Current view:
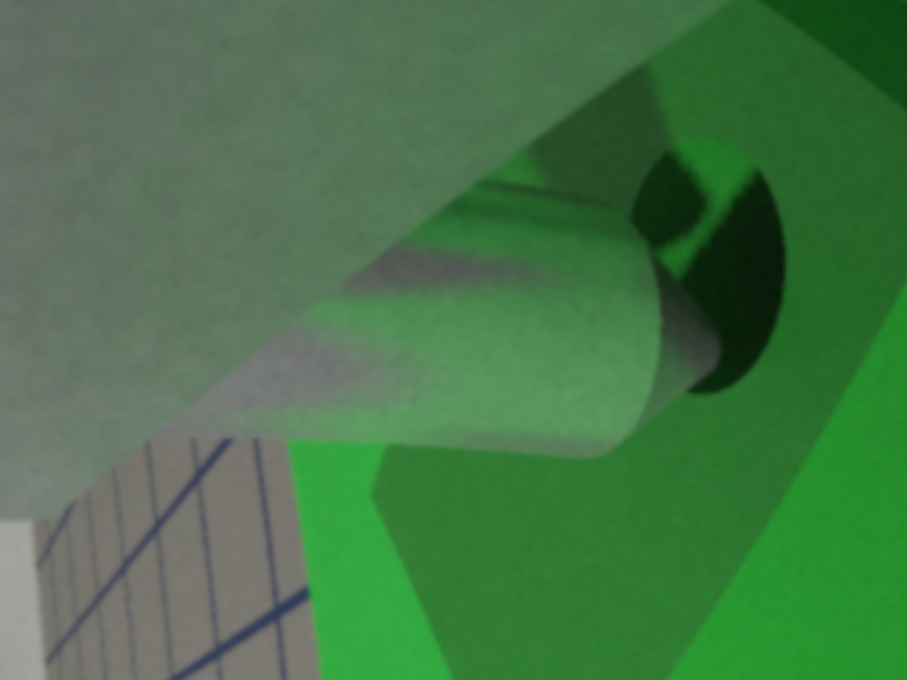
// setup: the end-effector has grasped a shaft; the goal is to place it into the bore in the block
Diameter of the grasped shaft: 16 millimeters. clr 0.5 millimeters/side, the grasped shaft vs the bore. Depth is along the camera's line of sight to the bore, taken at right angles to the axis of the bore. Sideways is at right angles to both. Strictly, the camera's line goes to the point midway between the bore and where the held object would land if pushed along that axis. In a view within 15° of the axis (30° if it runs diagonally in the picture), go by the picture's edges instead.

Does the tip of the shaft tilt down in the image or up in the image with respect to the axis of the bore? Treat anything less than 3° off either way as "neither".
neither

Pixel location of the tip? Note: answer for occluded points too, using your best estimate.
(704, 347)

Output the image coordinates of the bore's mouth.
(698, 264)

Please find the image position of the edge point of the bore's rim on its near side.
(785, 279)

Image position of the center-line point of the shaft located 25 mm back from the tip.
(347, 300)

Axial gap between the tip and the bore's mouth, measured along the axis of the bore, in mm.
0.1 mm

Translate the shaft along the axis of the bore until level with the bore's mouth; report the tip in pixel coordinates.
(705, 347)
